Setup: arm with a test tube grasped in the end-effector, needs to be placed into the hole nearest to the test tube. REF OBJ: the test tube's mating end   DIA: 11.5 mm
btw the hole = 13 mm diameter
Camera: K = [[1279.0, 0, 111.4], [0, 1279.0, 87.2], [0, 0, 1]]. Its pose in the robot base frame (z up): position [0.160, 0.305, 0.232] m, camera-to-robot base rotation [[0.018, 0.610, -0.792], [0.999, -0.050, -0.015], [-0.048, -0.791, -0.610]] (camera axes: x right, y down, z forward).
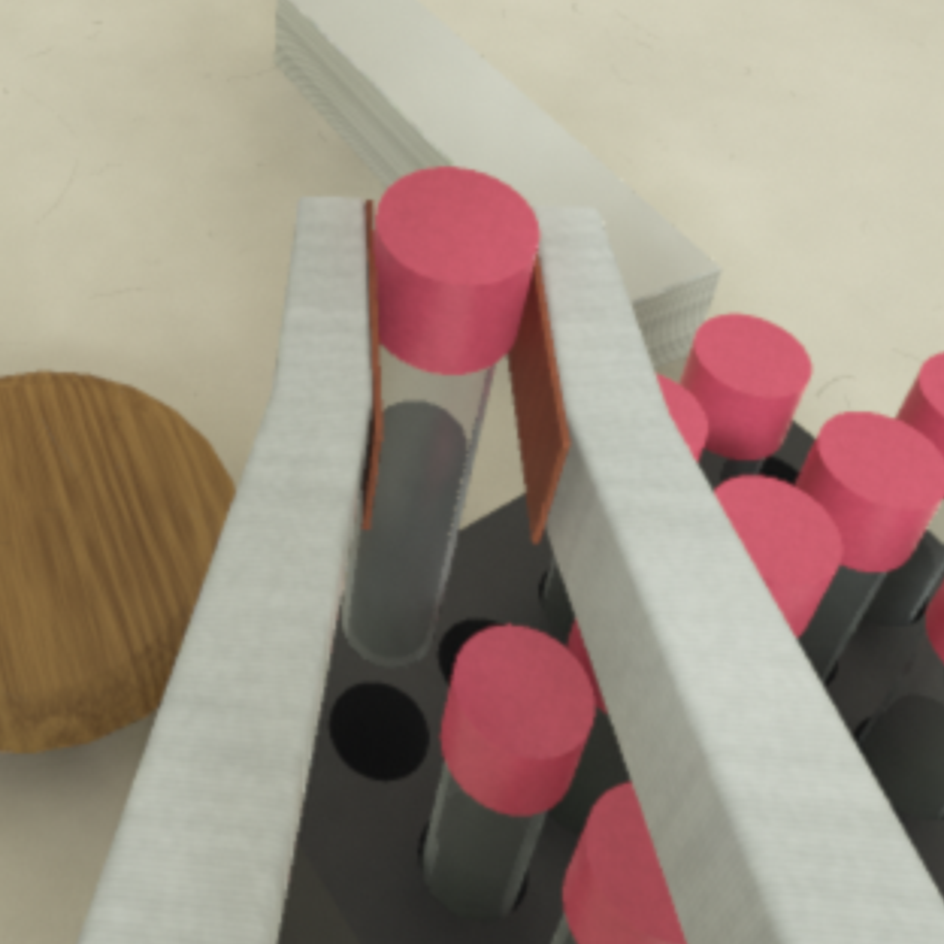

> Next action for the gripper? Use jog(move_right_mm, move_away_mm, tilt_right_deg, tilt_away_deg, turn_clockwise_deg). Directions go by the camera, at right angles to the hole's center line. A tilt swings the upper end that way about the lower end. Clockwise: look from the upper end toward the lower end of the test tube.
jog(1.0, -3.9, 0, 4, 0)
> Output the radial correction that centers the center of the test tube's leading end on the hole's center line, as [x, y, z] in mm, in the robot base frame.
[4.1, -0.3, 0.0]
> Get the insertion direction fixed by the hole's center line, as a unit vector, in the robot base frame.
[0.00, 0.00, -1.00]
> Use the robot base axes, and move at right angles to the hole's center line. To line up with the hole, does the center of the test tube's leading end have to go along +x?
Yes
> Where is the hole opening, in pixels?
x=378, y=730
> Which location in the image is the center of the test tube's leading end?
x=387, y=625
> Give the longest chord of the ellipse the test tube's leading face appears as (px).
88 px
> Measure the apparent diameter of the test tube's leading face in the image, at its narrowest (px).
76 px
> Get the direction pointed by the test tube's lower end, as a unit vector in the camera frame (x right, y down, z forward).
[0.06, 0.75, 0.66]
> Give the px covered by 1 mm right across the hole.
8.0
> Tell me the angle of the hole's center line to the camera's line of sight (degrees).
27°
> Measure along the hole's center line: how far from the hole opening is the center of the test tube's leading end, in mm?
18.5 mm
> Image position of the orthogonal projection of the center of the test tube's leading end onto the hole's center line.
x=390, y=656
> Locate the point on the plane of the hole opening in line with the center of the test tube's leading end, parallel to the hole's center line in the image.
x=375, y=699
